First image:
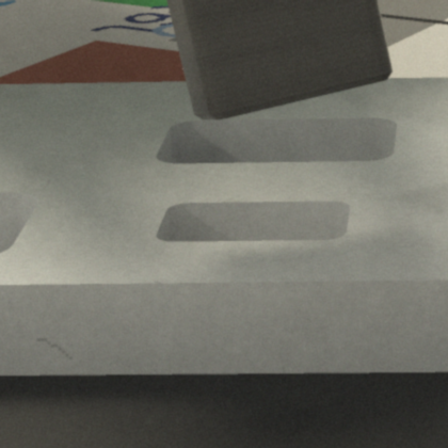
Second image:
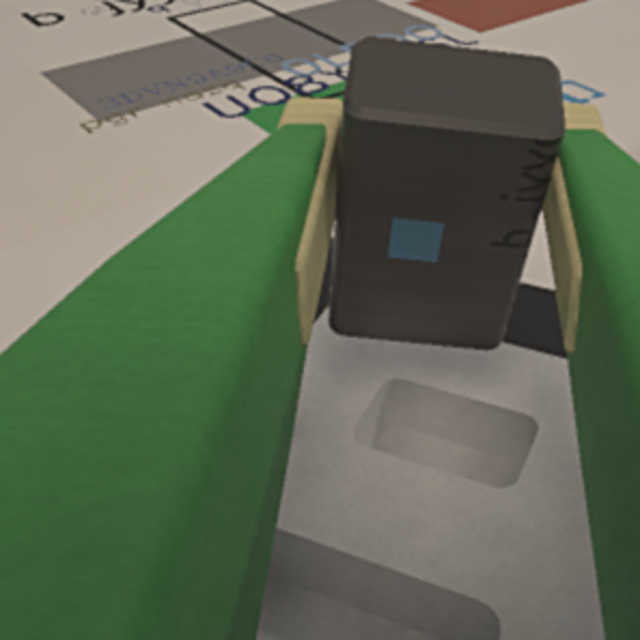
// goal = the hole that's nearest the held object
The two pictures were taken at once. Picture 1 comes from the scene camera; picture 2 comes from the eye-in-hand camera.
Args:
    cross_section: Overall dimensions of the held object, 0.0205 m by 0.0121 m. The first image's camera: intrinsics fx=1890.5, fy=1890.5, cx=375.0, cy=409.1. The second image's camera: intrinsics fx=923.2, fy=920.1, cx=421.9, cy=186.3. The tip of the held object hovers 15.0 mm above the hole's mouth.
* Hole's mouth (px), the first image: (254, 220)
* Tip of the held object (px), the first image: (294, 99)
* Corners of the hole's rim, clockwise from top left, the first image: (169, 203), (351, 200), (345, 239), (152, 242)
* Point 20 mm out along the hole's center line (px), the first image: (244, 46)
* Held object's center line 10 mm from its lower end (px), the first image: (272, 6)
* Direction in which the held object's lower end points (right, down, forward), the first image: [0.21, 0.95, 0.21]
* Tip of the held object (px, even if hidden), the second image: (416, 305)
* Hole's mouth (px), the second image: (445, 429)
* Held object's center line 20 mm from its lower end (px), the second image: (437, 190)
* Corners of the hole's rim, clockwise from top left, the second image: (388, 374), (543, 418), (512, 493), (345, 440)
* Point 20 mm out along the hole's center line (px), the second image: (449, 298)
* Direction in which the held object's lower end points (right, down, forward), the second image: [-0.11, 0.70, 0.71]
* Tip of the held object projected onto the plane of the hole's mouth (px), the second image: (415, 399)
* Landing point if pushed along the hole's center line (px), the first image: (300, 231)
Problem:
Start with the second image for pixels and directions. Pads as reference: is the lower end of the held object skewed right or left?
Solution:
Left
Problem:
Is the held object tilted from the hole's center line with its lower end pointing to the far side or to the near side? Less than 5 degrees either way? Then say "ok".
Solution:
Far side
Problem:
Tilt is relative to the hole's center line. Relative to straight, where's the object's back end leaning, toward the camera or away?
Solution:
It's leaning toward the camera.
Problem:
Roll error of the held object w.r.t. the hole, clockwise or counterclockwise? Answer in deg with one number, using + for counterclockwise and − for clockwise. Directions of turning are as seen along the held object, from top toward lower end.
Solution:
20.6
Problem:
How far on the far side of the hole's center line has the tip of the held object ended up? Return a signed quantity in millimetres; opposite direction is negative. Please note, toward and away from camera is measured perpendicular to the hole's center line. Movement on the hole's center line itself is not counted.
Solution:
5.3
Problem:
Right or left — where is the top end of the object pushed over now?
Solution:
It is pushed over to the right.
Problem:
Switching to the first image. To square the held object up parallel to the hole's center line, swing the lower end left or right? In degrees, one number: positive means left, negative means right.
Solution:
9.9
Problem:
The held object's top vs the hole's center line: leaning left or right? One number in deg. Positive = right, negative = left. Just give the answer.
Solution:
-9.9
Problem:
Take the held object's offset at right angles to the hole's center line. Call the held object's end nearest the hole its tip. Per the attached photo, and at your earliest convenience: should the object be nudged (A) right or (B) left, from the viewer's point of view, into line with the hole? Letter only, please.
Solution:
B
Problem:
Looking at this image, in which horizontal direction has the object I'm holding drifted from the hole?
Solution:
To the right.
